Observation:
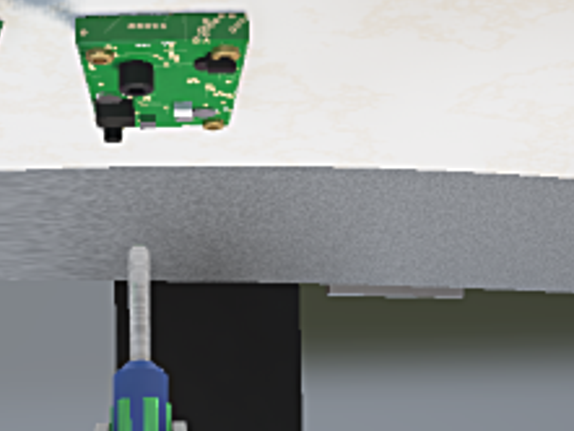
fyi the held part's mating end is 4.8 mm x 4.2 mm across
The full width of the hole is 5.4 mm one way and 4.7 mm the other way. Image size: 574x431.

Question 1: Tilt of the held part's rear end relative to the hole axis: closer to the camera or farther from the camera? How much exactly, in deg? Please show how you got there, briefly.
If it were straight, the held part would be seen about 80° from end-on
It's seen about 61° from end-on
Its rear end leans 80 - 61 = 19° closer to the camera, so its leading end points farther from the camera
=> 19 degrees closer
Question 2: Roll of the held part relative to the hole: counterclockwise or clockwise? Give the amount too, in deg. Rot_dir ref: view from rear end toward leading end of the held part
Hard to tell from this view: probably between 10 degrees clockwise and 51 degrees counterclockwise. I'd look again from closer, or from another side.
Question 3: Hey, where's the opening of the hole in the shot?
(136, 91)
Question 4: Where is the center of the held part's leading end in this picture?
(138, 249)
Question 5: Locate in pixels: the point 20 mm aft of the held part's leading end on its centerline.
(139, 324)
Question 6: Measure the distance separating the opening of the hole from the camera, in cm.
21.2 cm
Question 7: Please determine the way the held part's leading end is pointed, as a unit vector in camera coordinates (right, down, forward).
[-0.01, -0.94, 0.35]
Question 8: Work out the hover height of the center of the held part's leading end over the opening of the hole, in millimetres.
41.1
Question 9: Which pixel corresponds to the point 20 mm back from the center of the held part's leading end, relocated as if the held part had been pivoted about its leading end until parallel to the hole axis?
(140, 330)
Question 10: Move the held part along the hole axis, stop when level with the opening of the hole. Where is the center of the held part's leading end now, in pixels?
(136, 91)
